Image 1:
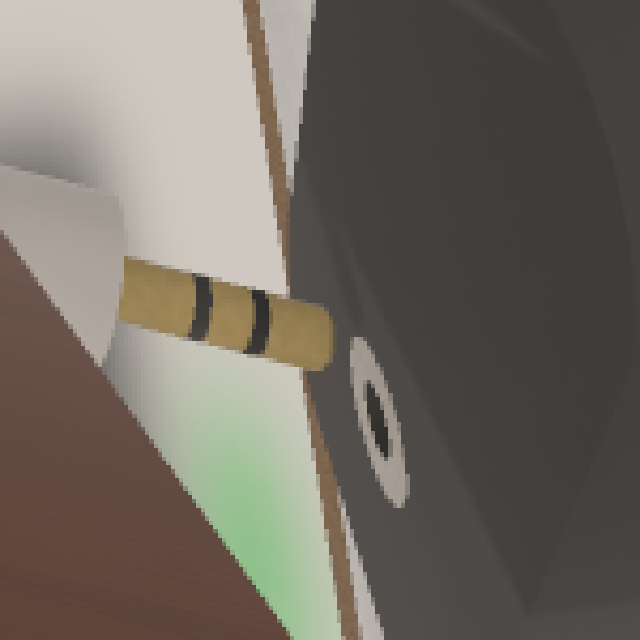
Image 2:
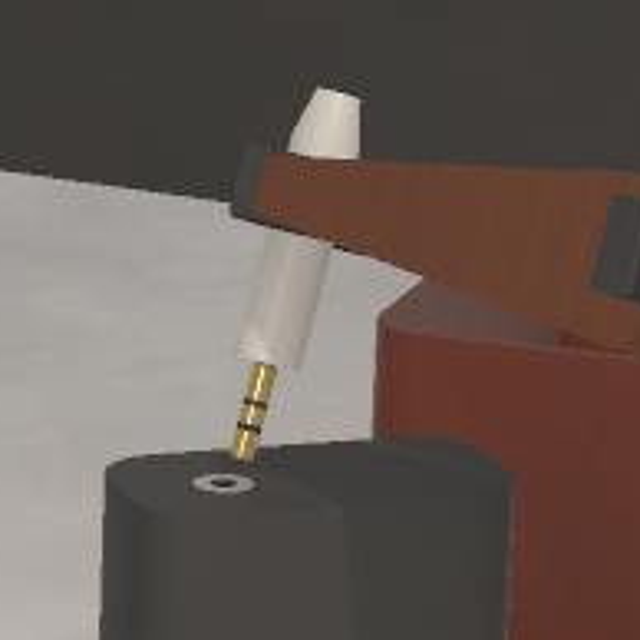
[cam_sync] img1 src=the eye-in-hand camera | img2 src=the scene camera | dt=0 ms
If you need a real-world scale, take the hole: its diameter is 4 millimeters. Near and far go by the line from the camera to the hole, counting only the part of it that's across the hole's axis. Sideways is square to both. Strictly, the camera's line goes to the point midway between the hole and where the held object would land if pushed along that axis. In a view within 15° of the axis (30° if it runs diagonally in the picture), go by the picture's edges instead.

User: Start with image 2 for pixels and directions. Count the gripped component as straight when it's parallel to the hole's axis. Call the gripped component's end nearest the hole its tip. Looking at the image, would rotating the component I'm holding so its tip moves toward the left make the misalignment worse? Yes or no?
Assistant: Yes
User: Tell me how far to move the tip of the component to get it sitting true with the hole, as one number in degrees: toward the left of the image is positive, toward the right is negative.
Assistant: -13°
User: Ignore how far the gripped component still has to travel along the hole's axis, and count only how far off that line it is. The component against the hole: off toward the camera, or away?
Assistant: away
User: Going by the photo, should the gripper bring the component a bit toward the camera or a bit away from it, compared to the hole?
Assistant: A bit toward the camera, 3.9 mm.
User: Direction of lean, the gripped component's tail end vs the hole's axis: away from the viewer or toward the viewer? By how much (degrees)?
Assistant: 16 deg away
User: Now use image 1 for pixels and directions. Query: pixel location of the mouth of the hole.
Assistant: x=377, y=419
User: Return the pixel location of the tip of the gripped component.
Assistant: x=326, y=340
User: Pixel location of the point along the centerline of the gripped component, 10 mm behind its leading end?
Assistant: x=164, y=299
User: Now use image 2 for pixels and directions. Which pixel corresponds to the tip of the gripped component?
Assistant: x=240, y=460
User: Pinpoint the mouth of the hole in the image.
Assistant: x=223, y=483
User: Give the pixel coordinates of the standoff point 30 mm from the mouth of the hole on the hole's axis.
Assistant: x=231, y=276
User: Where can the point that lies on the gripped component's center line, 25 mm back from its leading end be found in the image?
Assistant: x=286, y=288
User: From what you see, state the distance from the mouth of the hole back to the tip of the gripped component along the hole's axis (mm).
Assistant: 2.3
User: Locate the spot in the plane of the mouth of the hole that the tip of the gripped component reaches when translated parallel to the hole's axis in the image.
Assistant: x=240, y=475
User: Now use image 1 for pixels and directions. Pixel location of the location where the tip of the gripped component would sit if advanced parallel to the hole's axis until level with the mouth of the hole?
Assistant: x=365, y=336
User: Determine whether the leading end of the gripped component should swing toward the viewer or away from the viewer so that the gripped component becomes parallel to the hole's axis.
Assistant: Toward
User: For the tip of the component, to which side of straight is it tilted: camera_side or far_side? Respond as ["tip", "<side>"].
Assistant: ["tip", "far_side"]
